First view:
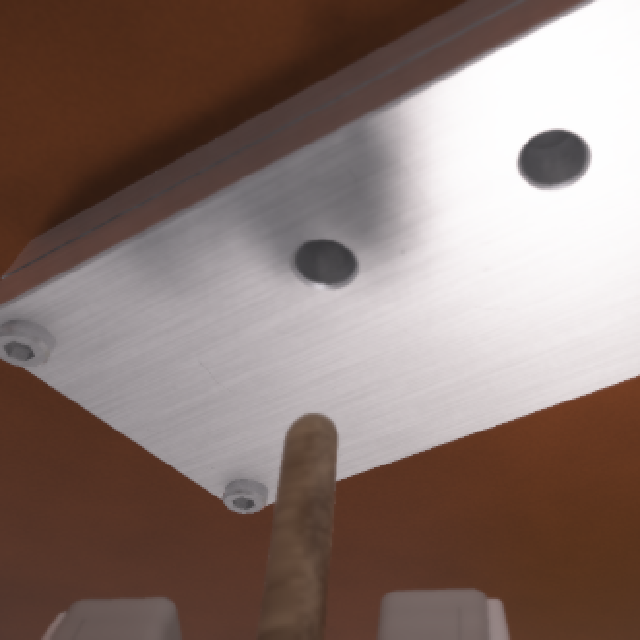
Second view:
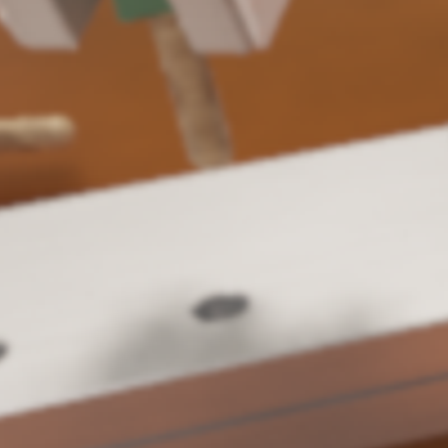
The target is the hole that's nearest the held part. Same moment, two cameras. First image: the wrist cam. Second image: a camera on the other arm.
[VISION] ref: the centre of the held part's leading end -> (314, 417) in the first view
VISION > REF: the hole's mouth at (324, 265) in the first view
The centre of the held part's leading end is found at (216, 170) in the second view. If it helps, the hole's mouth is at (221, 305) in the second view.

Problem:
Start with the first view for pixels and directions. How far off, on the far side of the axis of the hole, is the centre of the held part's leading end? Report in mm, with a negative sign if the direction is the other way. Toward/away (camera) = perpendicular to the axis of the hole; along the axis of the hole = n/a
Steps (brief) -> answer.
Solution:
The first view: tip at (314, 417), hole at (324, 265)
The second view: tip at (216, 170), hole at (221, 305)
Let g be the gap along the axis, d the offset away from the first view's camera, and s the offset to the right in the first view
s ≈ 2.2 mm
In the first view it looks 15.4 mm out along the axis: 0.69 g + 0.72 d - 0.02 s = 15.4
In the second view it looks 3.4 mm across the axis (right is positive): 0.72 d - 0.7 s = 3.4
Solving: g = 15.2 mm, d = 6.9 mm
Answer: 6.9

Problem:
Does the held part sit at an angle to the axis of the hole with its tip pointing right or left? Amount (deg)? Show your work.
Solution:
Tip at (314, 417)
10 mm back along its center line: (303, 517)
If it were straight, that would be at (295, 515)
The difference has a component of 8.3 px right
At about 11.24 px/mm, that's 8.3 / 11.24 = 0.7 mm
Its tail end leans asin(0.7 / 10) = 4° that way, so its tip points left
Answer: 4° left

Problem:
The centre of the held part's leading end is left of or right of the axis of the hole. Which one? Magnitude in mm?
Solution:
2.2 mm right
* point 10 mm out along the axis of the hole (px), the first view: (309, 331)
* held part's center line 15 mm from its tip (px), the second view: (183, 56)
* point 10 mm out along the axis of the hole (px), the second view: (203, 235)
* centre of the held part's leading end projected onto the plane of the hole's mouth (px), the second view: (241, 275)
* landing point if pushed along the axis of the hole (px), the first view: (334, 308)

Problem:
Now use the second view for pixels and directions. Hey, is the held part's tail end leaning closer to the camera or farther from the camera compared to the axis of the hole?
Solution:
farther

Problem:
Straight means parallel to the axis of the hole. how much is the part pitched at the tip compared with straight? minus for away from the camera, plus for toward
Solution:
+4°

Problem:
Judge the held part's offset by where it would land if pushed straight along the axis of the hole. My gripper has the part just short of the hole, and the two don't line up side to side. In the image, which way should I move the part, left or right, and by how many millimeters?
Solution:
Left, 3.3 mm

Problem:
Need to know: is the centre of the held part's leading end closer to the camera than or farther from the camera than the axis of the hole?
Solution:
farther

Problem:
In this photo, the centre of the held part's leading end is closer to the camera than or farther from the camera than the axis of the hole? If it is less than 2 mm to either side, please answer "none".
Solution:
farther
